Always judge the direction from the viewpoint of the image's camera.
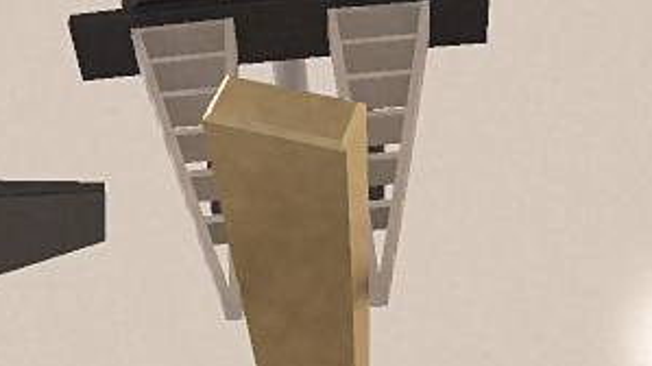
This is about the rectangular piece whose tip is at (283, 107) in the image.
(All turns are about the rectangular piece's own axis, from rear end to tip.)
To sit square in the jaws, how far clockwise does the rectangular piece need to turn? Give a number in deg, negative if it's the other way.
-24
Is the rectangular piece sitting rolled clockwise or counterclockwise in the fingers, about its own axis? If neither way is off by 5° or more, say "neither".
Clockwise
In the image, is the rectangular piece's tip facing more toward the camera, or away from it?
Toward
